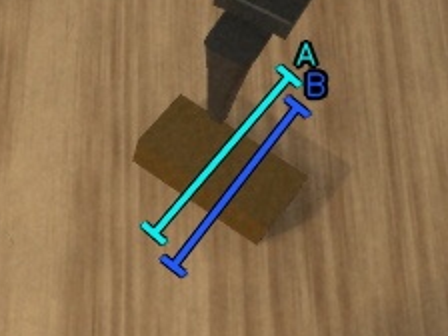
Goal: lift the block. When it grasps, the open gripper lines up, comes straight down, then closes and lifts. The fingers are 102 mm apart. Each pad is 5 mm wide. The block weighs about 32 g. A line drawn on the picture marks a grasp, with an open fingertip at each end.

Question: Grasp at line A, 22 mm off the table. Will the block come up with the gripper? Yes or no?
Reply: No
